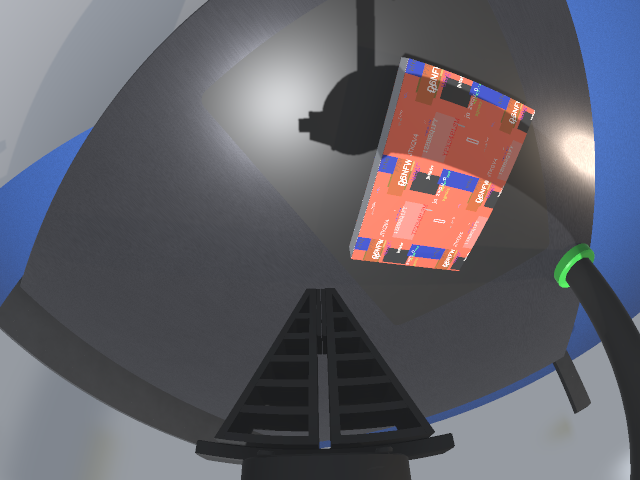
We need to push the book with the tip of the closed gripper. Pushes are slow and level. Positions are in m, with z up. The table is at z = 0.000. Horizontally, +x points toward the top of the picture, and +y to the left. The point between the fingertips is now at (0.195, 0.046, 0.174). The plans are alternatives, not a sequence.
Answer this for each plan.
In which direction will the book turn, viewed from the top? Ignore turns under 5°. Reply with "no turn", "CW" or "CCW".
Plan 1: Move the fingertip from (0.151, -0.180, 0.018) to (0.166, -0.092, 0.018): CW
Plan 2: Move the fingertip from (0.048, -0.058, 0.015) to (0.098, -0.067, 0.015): no turn
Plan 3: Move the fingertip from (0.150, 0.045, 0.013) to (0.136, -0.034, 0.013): CCW
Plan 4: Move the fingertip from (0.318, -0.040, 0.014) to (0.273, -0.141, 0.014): CW
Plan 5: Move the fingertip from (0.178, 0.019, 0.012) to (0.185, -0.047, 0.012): no turn
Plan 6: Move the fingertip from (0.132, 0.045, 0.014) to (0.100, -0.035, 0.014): CCW
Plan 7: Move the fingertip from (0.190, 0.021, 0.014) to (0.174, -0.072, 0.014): CCW
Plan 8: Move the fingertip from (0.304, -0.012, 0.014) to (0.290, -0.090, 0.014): CW
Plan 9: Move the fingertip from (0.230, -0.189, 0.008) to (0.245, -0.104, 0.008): CCW
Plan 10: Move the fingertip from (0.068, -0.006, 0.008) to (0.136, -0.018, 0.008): CW
